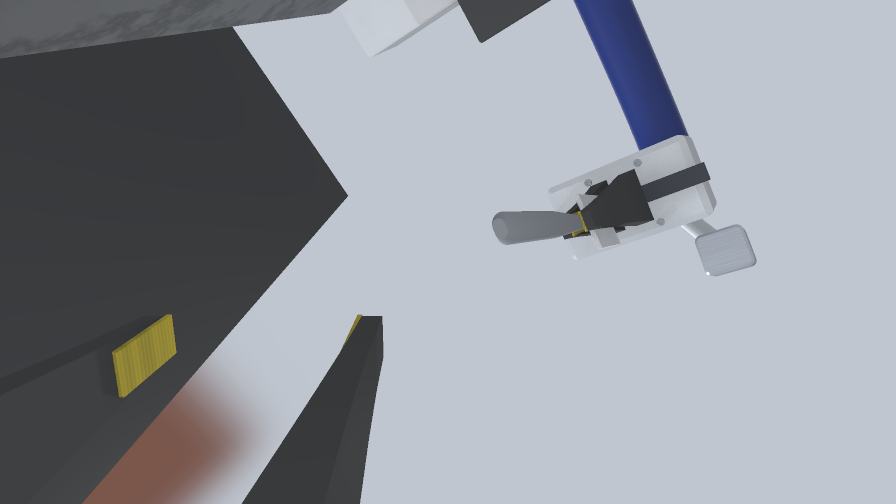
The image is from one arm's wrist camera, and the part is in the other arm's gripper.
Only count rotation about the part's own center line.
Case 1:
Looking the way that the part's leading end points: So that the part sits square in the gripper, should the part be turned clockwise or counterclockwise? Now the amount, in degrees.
Counterclockwise, 5 deg

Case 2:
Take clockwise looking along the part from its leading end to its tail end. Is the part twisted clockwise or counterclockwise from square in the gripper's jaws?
Counterclockwise

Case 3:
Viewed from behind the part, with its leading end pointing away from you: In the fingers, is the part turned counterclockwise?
No

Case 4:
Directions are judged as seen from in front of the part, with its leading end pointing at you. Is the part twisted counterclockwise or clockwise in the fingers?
Counterclockwise
